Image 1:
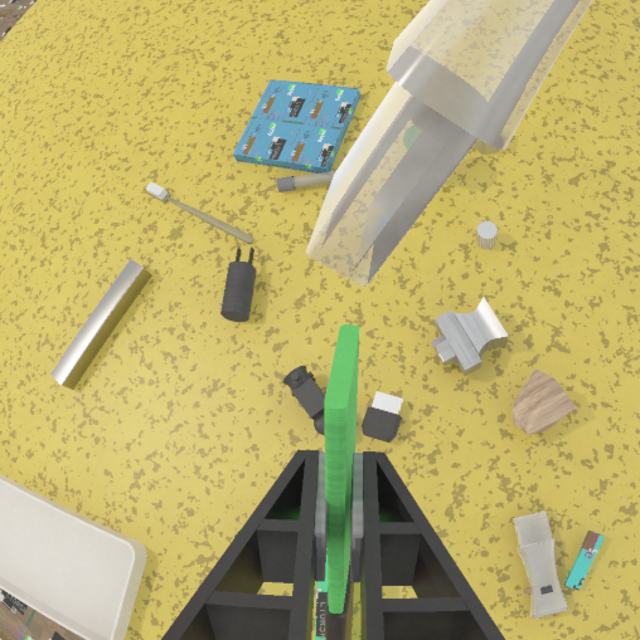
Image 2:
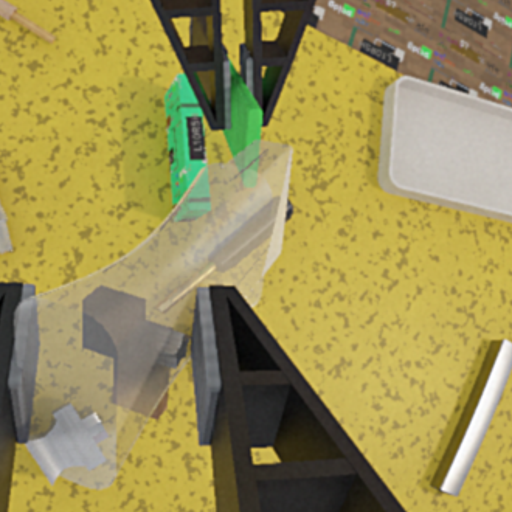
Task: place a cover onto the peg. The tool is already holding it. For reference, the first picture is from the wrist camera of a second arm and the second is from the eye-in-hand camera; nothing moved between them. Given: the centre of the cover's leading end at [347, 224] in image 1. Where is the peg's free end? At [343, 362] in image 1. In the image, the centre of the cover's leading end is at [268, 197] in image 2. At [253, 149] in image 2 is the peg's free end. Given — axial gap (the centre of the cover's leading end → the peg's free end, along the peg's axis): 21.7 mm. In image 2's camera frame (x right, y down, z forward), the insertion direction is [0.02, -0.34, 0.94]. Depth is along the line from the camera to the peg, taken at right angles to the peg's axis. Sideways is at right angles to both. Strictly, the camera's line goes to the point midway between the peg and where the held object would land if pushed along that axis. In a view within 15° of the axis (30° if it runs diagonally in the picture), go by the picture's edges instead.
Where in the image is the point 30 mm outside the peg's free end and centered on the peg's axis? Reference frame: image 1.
[345, 175]

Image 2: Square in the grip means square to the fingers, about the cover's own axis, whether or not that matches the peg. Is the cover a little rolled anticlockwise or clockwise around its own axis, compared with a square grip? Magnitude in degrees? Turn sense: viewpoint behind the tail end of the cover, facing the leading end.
Clockwise, 0.3 deg

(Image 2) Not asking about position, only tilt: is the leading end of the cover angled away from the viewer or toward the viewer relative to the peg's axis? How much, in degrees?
Away, 16.0 deg

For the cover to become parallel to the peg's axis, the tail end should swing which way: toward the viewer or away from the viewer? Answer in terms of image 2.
Away

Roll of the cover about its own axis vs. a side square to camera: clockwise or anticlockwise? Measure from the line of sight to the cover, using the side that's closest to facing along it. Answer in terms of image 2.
Anticlockwise

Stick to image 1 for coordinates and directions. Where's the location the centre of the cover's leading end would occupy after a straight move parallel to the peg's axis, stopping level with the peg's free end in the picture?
[345, 351]

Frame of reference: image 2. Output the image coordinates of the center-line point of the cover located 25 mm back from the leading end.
[224, 243]

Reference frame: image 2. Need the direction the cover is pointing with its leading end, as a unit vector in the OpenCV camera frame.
[0.51, -0.27, 0.81]

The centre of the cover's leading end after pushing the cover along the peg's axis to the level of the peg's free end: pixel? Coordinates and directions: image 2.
[252, 160]

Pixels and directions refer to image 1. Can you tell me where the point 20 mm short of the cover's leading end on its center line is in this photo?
[431, 105]

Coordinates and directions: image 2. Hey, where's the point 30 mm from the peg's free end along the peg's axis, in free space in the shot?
[277, 201]

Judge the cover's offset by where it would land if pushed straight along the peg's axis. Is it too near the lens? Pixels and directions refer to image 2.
No

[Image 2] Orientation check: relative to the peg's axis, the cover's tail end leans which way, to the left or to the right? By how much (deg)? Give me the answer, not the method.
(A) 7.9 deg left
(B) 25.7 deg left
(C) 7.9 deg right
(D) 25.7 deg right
B

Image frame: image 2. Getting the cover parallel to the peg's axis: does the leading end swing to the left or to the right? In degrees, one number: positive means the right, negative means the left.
-25.7

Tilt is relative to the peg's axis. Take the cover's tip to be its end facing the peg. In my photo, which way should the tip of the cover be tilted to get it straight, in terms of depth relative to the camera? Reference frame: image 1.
Toward the camera

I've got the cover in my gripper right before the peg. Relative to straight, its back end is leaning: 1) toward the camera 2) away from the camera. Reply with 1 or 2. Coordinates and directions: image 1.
1
